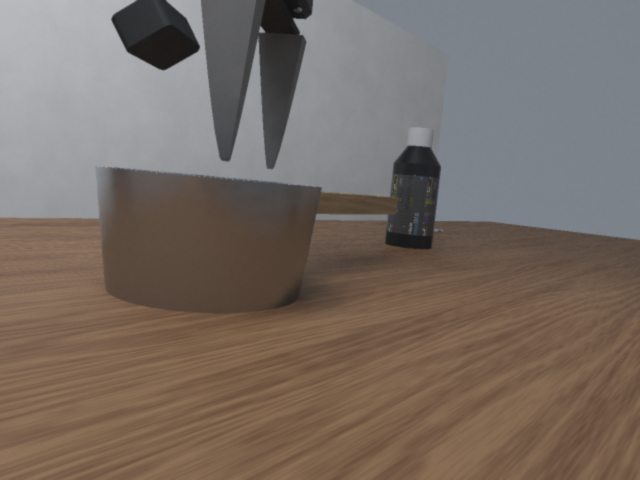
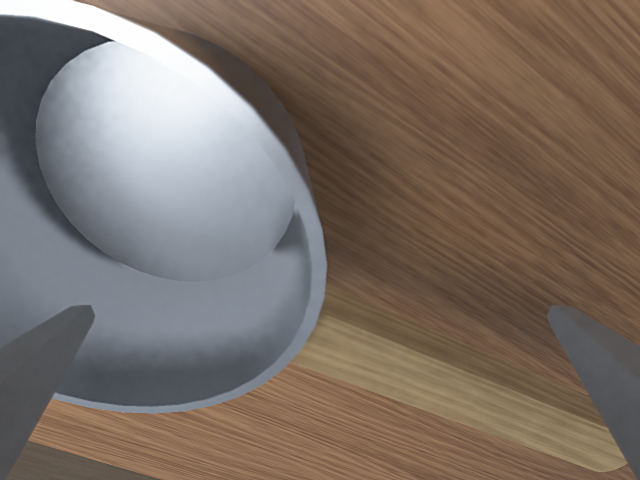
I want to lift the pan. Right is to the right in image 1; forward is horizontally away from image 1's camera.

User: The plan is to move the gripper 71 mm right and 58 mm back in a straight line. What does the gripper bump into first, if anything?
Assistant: Nothing
